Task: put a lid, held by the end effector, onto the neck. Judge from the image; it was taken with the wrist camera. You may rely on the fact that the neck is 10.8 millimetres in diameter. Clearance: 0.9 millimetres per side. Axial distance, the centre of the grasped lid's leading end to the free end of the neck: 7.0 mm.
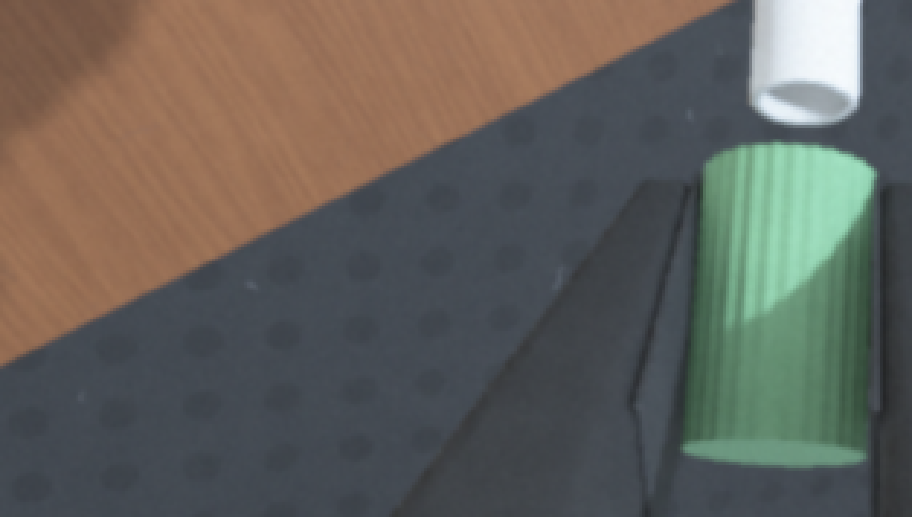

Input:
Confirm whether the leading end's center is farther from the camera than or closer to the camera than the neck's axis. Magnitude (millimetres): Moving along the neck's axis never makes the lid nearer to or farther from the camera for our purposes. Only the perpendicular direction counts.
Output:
2 mm farther

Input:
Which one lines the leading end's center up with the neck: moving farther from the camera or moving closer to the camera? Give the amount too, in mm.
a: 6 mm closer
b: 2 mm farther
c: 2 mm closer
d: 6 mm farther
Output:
c

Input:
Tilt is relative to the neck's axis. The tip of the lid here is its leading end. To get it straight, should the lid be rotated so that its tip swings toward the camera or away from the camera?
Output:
Away from the camera

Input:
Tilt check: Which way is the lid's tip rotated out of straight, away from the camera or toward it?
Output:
The tip is rotated 3° toward the camera.

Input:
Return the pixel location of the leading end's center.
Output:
[791, 174]

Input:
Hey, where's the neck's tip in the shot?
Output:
[803, 103]

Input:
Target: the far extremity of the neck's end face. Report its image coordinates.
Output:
[802, 125]

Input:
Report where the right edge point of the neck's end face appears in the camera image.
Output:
[857, 105]

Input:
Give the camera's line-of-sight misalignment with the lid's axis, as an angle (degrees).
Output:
70

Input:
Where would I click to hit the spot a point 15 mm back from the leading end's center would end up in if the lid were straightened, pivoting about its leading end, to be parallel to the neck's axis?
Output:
[785, 319]

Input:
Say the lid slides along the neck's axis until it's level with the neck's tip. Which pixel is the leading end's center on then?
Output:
[793, 112]
